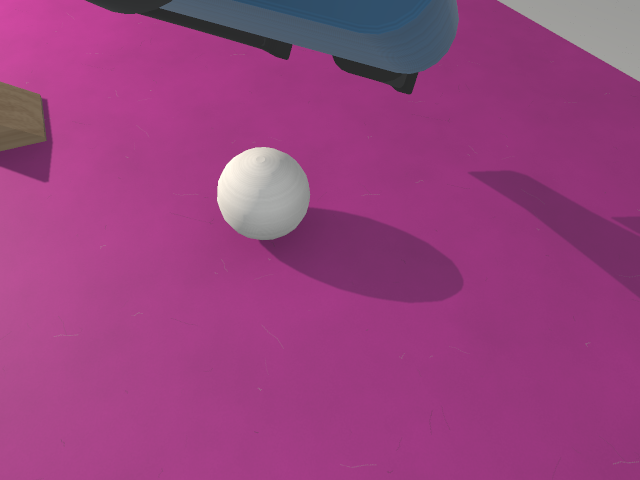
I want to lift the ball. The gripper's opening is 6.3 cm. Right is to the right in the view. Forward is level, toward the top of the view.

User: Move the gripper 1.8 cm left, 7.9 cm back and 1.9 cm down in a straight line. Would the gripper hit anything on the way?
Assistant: Yes
